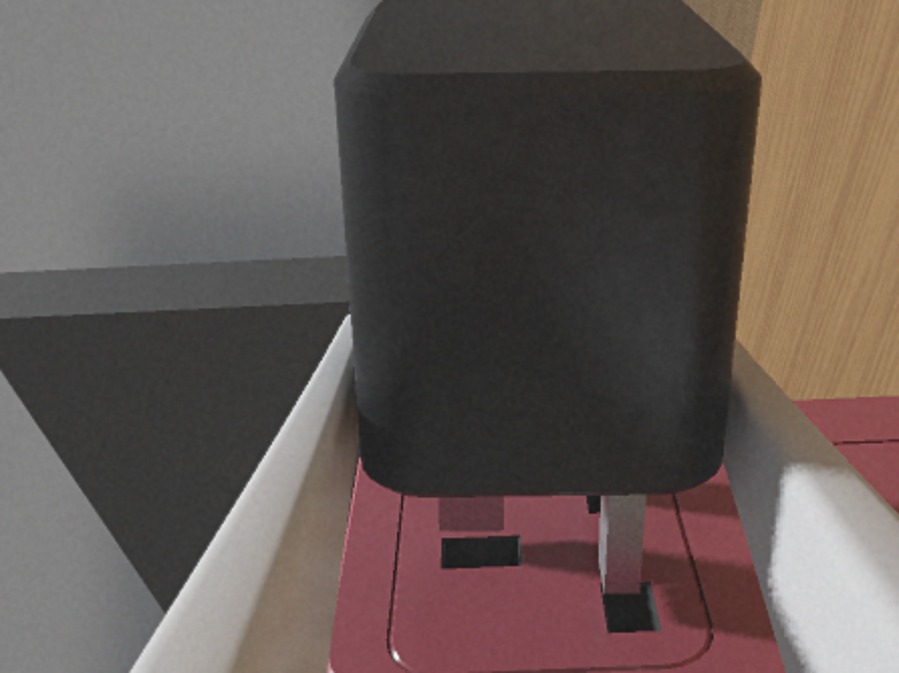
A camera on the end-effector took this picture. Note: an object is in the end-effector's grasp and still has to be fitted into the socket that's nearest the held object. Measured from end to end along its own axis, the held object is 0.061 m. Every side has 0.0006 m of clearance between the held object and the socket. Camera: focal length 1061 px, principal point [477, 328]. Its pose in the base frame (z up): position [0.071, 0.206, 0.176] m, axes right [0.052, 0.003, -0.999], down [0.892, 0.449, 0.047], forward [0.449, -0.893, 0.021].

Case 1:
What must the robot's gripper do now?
Swing the object's rear end 2° left, pivoting on its leading end. Shift the object 1.1 mm right and 2.3 mm toward the camera. Then guide it straight in.
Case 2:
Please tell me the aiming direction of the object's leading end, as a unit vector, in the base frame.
[1.00, 0.01, 0.04]
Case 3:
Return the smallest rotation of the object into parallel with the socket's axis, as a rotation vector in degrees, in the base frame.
[0, 2, -1]
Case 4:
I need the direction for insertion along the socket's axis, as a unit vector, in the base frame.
[1.00, 0.00, 0.00]
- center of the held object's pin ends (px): [531, 522]
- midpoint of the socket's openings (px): [541, 549]
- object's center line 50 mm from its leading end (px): [535, 131]
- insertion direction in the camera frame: [0.05, 0.89, 0.45]
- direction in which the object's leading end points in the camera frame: [0.01, 0.90, 0.44]
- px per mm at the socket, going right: 8.1
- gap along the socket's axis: 2.3 mm
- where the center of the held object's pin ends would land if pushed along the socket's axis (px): [532, 537]
